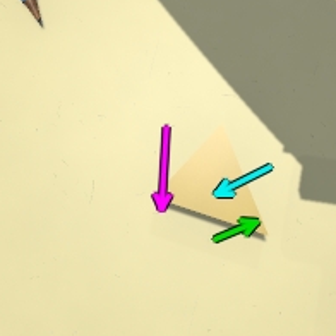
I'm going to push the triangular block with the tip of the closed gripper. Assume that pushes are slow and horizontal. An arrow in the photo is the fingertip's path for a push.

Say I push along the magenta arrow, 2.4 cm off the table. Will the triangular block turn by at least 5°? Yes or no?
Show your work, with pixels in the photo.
The push goes from [166, 127] to [161, 209].
In the photo, it goes mostly down.
The center of mass is at [214, 185].
The push's line passes left of the center of mass.
Pushing down, left of the center of mass, turns it counterclockwise.
Answer: Yes
